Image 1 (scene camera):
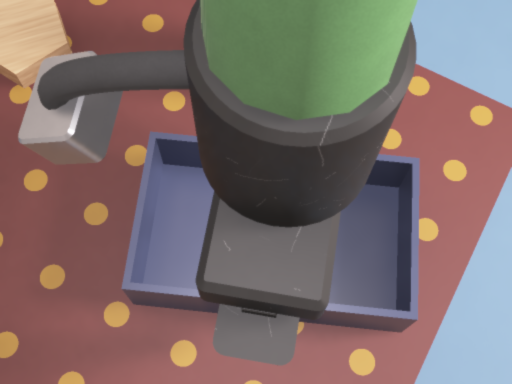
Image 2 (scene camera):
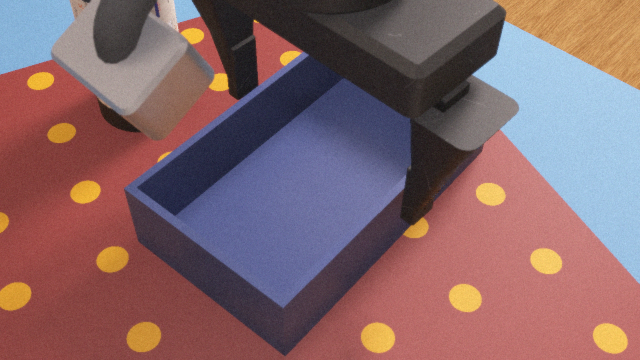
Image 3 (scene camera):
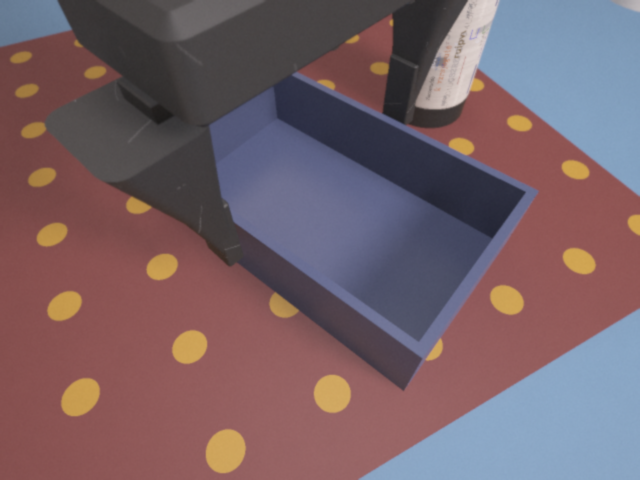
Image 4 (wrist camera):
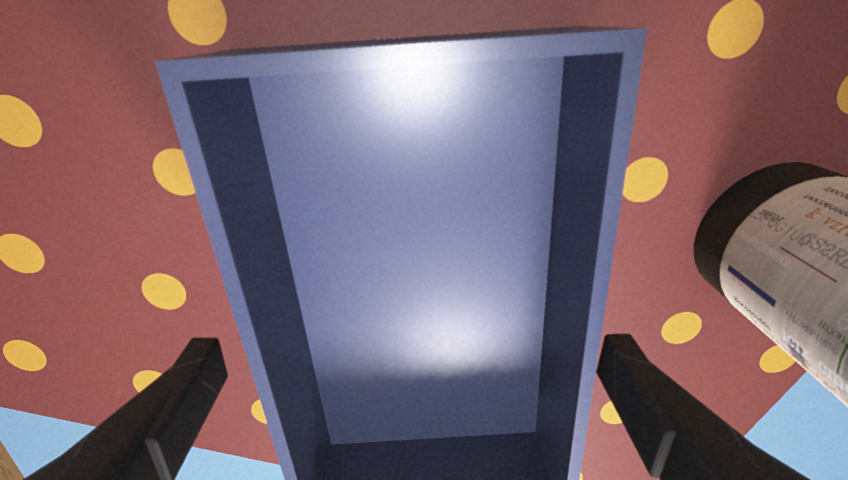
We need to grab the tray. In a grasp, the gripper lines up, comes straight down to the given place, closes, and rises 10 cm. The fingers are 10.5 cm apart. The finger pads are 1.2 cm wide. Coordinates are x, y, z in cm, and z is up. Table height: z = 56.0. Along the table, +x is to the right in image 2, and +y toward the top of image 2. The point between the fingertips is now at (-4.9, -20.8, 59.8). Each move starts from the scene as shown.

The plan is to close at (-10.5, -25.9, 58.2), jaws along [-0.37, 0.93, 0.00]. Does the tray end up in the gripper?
No

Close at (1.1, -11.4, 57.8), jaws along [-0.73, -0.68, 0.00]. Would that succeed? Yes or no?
Yes

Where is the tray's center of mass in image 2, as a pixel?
(319, 176)

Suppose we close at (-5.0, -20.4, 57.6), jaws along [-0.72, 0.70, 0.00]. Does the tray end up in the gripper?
Yes

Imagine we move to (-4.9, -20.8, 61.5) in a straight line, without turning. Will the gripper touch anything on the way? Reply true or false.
false

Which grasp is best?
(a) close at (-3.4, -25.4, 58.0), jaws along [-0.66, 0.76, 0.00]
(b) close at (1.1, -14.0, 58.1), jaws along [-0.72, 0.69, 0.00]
(a)

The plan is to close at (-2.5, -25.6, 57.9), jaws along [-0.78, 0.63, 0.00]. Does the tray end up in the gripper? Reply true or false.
true

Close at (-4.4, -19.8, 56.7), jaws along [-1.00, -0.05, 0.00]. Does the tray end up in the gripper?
No

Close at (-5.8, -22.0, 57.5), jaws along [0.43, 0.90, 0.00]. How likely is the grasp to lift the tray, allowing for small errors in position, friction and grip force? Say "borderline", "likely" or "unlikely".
unlikely
